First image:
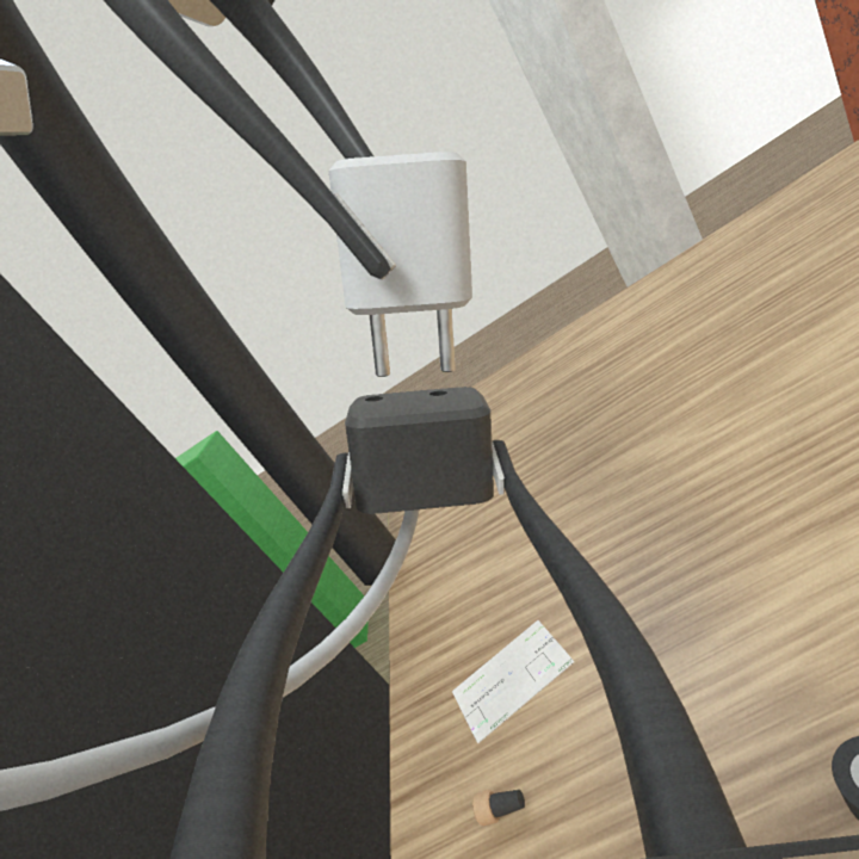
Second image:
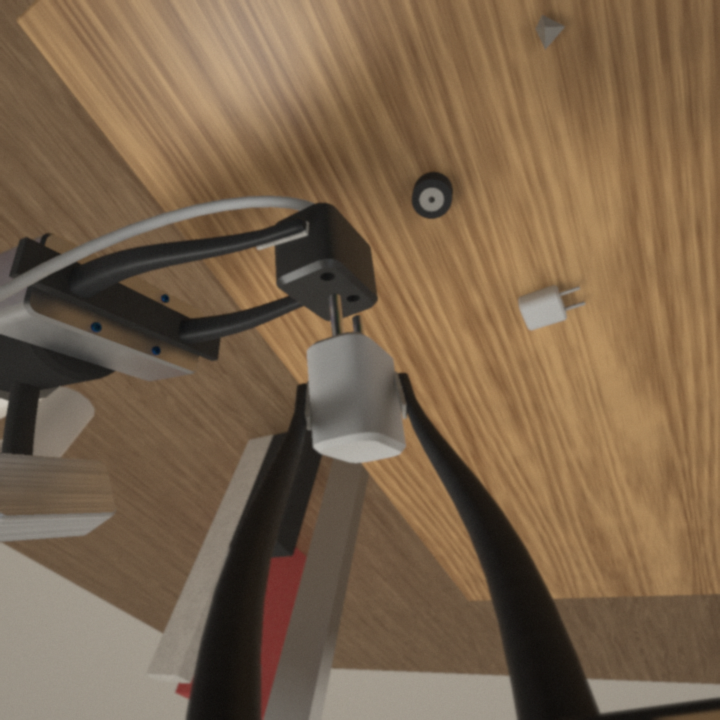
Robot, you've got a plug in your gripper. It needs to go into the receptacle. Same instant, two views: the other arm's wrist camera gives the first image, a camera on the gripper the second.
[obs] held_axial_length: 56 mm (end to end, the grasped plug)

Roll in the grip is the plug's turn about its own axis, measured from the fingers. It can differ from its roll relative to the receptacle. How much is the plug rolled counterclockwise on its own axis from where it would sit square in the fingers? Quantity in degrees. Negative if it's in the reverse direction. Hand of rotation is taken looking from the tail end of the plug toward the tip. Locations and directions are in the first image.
+24

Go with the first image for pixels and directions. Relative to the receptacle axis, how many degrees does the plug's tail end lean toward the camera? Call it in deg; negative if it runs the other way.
0

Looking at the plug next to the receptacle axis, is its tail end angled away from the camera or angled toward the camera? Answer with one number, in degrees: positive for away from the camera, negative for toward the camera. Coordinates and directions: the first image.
0
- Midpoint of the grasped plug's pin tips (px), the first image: [415, 373]
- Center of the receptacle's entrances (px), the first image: [406, 396]
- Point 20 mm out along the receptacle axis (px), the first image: [400, 328]
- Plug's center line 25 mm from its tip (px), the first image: [408, 285]
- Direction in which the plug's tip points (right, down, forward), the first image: [0.07, 0.94, 0.34]
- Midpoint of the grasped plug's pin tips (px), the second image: [346, 307]
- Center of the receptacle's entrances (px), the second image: [340, 288]
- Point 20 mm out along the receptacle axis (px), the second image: [345, 334]
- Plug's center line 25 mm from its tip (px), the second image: [352, 367]
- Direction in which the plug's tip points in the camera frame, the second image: [-0.11, -0.92, 0.38]
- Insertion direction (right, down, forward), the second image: [-0.11, -0.92, 0.38]
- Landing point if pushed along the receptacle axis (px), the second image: [344, 292]
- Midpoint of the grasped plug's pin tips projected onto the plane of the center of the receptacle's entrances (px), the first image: [417, 395]
